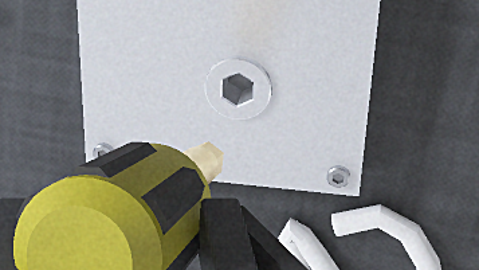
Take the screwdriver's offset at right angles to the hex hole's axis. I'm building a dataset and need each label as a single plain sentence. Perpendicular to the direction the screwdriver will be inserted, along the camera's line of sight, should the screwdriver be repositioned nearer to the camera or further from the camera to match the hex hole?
It should be repositioned nearer to the camera.

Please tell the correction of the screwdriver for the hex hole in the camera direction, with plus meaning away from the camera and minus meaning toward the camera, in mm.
-2.9 mm

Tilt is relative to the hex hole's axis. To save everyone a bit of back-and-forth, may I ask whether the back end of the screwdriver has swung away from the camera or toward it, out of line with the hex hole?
Toward

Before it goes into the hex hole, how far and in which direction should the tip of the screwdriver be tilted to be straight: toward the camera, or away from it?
18° toward the camera
